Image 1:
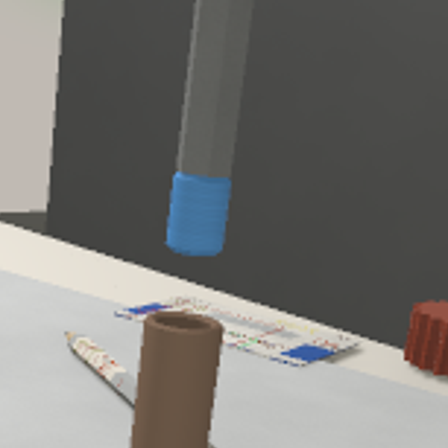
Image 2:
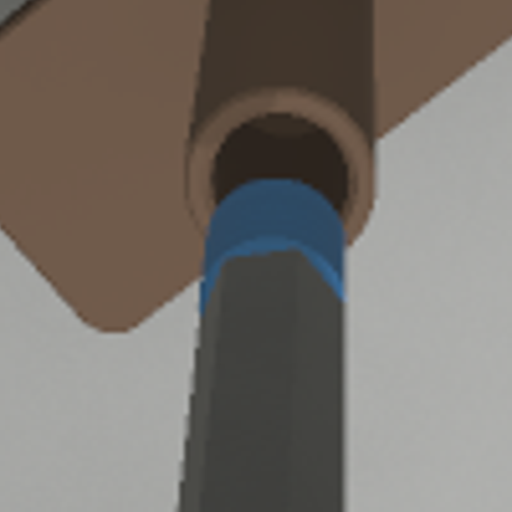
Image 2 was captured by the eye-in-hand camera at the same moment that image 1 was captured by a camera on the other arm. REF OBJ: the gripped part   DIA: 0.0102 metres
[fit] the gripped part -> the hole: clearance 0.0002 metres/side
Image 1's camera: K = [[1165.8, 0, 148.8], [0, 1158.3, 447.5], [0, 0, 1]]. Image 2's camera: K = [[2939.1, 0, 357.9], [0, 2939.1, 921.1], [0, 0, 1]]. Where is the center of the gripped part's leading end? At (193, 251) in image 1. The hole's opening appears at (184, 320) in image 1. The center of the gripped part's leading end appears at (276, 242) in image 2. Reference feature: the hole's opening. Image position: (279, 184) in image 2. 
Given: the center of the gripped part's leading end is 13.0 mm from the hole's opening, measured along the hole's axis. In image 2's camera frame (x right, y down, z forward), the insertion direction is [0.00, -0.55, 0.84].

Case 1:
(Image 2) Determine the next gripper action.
It's lined up and straight, so push it straight in.
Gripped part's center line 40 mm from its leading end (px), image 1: (222, 17)
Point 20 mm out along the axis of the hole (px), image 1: (198, 212)
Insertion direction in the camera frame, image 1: [-0.11, 0.93, 0.35]
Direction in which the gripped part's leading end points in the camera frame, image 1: [-0.11, 0.93, 0.35]
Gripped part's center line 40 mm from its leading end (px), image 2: (262, 472)
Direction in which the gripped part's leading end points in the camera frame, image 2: [0.00, -0.55, 0.84]
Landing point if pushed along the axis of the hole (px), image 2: (280, 181)
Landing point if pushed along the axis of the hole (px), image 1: (184, 321)
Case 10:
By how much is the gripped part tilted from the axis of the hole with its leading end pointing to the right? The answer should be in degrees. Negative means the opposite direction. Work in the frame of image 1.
0
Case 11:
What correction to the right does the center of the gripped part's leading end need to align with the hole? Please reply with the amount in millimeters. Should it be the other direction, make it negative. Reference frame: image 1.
-0.1
